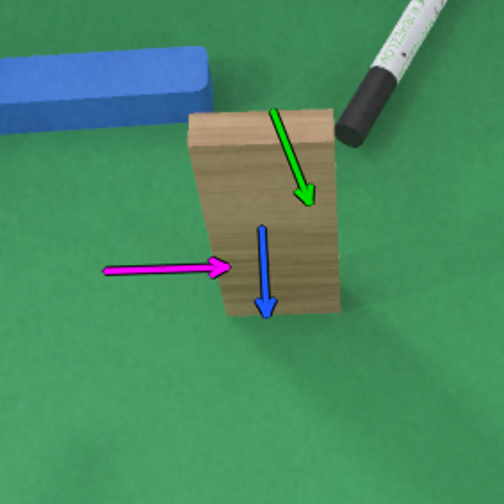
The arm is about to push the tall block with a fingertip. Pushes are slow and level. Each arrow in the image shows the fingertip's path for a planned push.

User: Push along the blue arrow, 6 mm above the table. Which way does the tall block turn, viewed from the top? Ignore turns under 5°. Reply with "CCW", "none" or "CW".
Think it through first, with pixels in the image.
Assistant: The push goes from (261, 228) to (266, 314).
In the image, it goes mostly down.
The center of mass is at (273, 224). Projected to the push's height, it's at (282, 294).
The push's line passes left of the center of mass.
Pushing down, left of the center of mass, turns it counterclockwise.
Answer: CCW
